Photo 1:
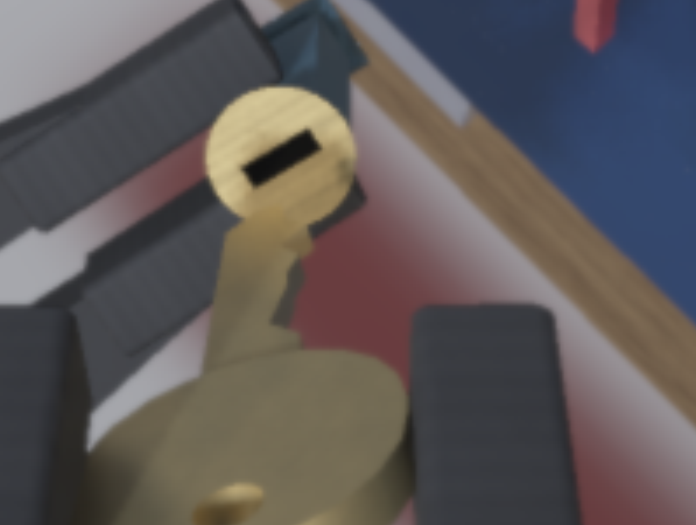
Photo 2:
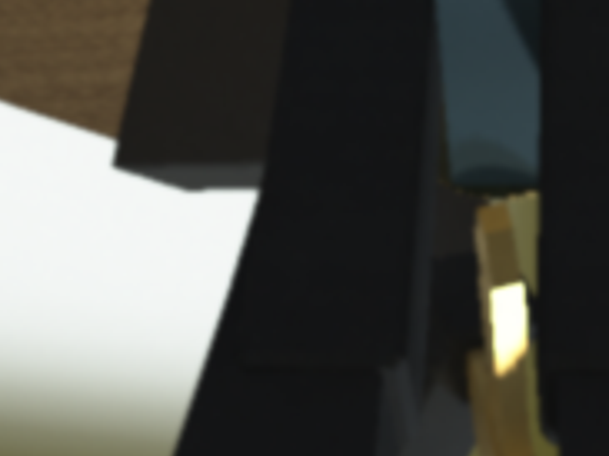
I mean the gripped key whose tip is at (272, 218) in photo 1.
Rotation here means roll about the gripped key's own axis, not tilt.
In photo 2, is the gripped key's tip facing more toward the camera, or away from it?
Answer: toward

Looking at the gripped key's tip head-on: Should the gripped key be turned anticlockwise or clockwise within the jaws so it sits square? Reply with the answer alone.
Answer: anticlockwise

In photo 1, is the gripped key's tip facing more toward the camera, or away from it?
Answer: away
